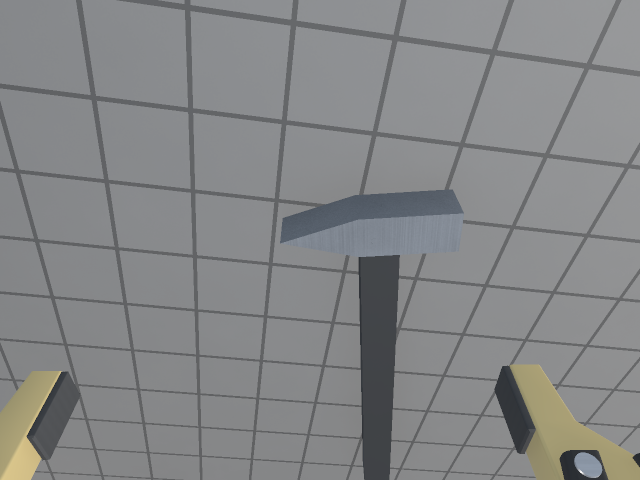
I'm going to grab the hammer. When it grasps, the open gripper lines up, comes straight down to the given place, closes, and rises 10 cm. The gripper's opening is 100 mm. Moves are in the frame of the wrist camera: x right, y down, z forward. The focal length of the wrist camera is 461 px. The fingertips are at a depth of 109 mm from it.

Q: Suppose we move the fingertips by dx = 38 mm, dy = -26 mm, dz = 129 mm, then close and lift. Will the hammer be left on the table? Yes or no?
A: No
